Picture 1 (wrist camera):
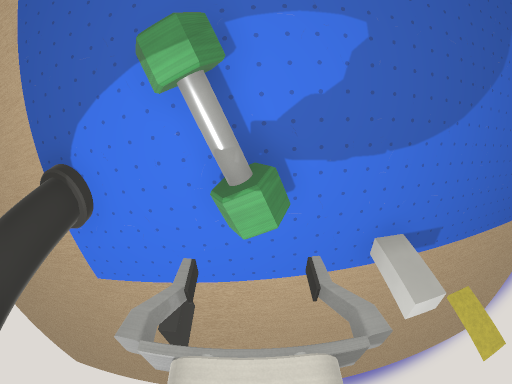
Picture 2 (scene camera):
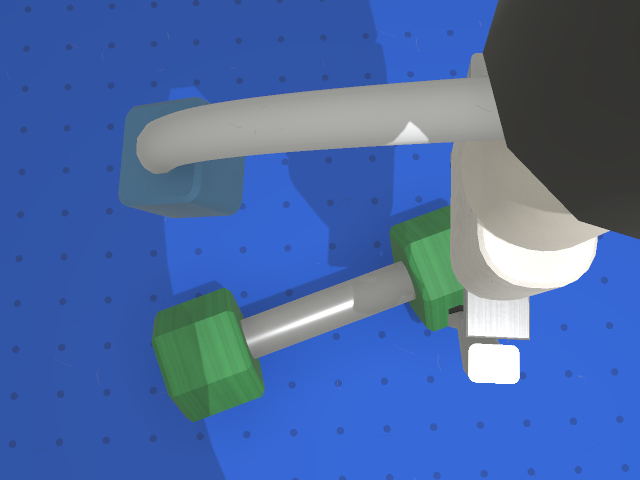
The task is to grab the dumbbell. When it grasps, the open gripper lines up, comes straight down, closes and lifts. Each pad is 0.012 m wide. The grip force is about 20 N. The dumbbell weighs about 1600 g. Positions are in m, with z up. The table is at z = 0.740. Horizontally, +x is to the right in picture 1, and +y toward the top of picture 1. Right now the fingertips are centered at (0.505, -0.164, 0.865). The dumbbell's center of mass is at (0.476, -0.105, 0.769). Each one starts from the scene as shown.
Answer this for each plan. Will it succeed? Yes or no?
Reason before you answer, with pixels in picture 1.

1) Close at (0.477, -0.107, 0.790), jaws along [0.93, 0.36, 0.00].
Open fingertips: (176, 152) and (252, 120)
Their height above the table: 0.050 m
Way in: clear.
Between the pads: nothing. They close 0.009 m short of it.
Answer: No

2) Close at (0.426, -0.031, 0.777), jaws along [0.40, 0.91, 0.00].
Open fingertips: (137, 85) and (164, 11)
Their height above the table: 0.037 m
Way in: clear.
The fingers overlap it by 0.020 m from their tips.
They meet a corner or a slope.
That's too steep for friction to hold.
Answer: No
